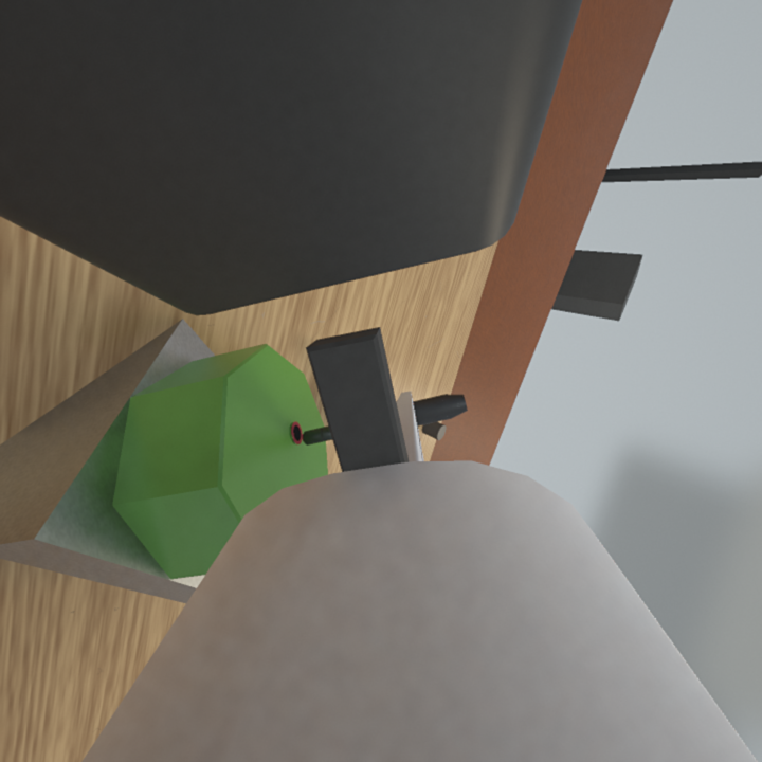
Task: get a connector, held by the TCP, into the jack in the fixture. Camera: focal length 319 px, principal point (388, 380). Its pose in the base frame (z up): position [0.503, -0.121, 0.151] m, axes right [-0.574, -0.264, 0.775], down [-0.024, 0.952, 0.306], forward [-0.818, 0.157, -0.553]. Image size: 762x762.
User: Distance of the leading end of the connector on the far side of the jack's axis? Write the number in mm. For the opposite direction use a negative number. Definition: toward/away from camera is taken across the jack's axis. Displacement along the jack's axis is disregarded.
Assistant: +1.8

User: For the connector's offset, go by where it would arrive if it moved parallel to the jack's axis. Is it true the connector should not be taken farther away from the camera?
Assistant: Yes

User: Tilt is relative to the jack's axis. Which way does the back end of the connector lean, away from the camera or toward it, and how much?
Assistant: Toward the camera, 2 degrees.

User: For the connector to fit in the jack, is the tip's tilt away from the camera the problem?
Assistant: Yes

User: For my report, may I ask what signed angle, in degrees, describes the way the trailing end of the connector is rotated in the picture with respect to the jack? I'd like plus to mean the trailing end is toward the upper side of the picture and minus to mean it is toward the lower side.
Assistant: +2°

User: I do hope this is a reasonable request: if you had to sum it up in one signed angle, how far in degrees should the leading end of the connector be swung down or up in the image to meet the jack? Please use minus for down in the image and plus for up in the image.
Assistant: +2°

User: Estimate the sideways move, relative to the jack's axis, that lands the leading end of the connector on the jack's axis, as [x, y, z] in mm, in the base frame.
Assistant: [1.7, -2.9, -0.8]

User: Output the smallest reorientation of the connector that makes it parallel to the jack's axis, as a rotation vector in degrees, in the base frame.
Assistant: [-2, -2, -2]

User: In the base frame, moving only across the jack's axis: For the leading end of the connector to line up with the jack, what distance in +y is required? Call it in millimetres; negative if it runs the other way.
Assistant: -2.9
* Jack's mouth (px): (297, 433)
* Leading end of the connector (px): (304, 438)
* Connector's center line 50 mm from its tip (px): (416, 413)
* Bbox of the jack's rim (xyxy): [293, 425, 300, 441]
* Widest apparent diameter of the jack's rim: 16 px
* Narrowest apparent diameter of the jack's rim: 7 px
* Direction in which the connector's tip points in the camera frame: [-0.96, 0.24, 0.18]
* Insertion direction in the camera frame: [-0.97, 0.20, 0.14]
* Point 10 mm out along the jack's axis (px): (318, 428)
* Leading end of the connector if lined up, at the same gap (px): (301, 432)
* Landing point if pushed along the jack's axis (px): (299, 439)
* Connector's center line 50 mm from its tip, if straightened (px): (417, 417)
